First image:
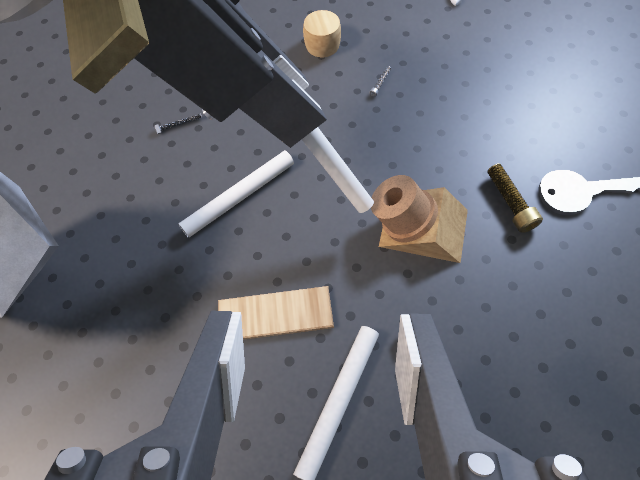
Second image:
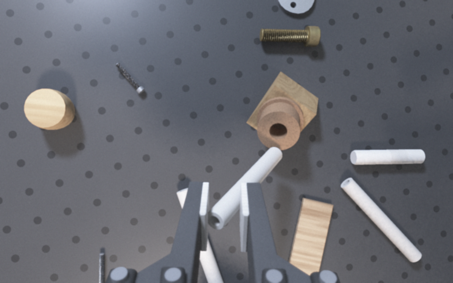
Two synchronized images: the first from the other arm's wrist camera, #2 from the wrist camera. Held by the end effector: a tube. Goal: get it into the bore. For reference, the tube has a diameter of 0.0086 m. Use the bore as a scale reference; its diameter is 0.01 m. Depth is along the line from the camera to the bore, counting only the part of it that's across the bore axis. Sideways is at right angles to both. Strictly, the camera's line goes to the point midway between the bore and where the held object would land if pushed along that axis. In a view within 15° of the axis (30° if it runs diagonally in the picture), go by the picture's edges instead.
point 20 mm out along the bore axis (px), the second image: x=275, y=147

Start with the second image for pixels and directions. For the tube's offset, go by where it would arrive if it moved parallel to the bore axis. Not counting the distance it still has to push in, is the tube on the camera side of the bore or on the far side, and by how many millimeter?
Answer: On the far side, 13 mm.

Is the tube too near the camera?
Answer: No
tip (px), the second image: x=274, y=154
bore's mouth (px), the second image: x=278, y=131
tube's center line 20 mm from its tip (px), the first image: x=341, y=174
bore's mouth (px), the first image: x=392, y=196
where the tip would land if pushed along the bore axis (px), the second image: x=275, y=150

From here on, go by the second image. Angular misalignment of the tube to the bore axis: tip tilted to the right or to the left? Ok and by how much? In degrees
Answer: 16.9° right

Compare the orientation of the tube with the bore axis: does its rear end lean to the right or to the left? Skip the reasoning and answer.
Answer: left
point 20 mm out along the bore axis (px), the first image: x=371, y=171
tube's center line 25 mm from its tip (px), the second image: x=257, y=173
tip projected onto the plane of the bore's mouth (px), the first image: x=370, y=210

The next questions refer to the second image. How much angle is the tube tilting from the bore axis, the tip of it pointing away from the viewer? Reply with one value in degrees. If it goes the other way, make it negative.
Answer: 0.6
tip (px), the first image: x=365, y=206
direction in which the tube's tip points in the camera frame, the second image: [0.48, -0.36, 0.80]
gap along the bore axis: 4 mm

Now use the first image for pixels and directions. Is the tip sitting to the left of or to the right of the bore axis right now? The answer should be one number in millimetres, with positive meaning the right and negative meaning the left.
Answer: -12

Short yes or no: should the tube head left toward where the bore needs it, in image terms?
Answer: No
